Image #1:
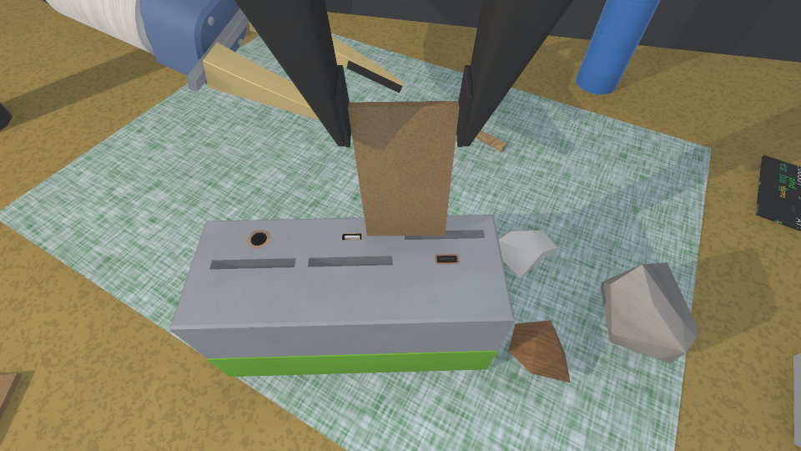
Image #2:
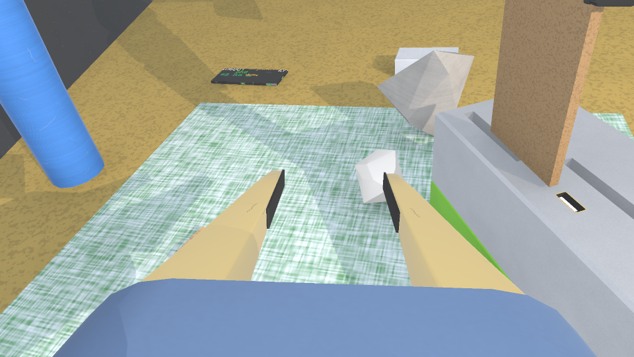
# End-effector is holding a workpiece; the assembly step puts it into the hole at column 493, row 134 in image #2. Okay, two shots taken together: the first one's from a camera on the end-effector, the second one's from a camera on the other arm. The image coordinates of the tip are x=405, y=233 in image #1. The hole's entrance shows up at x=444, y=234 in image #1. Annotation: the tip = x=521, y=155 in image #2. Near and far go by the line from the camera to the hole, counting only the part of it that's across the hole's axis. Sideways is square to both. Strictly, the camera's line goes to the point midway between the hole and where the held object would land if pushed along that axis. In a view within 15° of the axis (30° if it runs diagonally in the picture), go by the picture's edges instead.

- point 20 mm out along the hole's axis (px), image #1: x=447, y=215
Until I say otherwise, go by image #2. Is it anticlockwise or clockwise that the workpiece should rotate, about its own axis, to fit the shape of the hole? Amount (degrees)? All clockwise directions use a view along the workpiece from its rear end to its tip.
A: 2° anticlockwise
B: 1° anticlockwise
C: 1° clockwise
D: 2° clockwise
A
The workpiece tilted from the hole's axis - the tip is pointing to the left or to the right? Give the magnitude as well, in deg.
1° right
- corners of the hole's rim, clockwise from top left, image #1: x=404, y=231, x=483, y=229, x=485, y=238, x=404, y=239
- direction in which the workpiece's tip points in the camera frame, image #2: [0.16, 0.76, 0.64]
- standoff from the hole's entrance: 2.2 mm
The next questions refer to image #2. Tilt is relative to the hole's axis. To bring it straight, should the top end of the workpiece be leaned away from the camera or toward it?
Lean it 2 degrees away from the camera.
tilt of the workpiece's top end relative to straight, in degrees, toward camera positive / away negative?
+2°
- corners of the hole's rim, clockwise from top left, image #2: x=463, y=113, x=473, y=111, x=528, y=158, x=516, y=161
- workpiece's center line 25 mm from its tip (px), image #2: x=528, y=112
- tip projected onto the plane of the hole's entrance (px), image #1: x=405, y=235
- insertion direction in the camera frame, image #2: [0.12, 0.77, 0.62]
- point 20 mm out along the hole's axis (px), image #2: x=498, y=101
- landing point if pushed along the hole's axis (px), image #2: x=520, y=159
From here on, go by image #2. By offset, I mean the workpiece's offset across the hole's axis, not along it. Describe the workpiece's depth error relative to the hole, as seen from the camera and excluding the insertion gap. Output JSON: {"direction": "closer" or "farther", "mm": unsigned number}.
{"direction": "closer", "mm": 19.6}
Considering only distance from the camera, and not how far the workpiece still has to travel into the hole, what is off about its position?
It is too close to the camera
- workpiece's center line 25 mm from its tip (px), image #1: x=405, y=207
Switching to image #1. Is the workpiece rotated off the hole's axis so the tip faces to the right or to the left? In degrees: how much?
1° right
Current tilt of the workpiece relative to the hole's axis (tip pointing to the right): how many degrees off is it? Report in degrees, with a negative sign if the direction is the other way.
1
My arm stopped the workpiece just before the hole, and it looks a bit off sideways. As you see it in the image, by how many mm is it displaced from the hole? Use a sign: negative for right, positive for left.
+24.5 mm
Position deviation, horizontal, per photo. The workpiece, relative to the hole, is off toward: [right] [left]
Left
